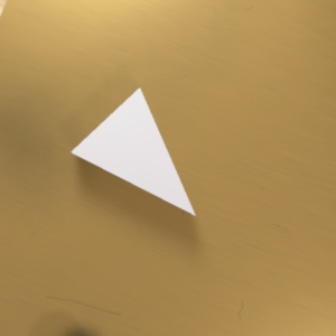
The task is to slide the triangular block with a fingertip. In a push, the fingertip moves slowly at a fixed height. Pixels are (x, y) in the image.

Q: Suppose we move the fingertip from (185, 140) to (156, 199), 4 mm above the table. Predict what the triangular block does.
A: It slides, and turns clockwise by about 35° (seen from above).
